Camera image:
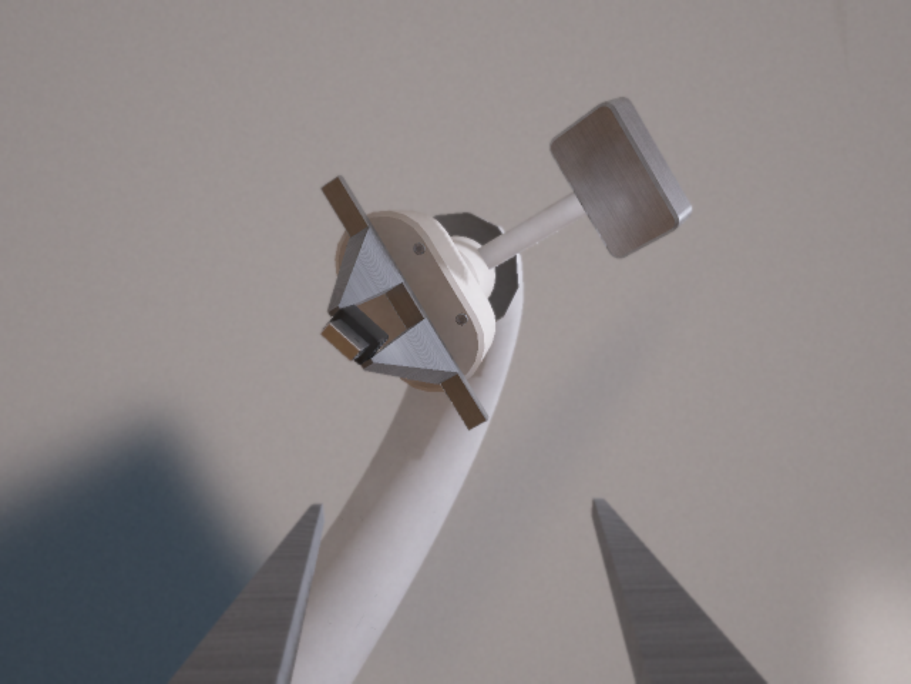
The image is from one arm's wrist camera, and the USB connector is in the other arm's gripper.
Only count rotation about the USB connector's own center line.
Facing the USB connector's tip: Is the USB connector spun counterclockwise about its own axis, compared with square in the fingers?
yes
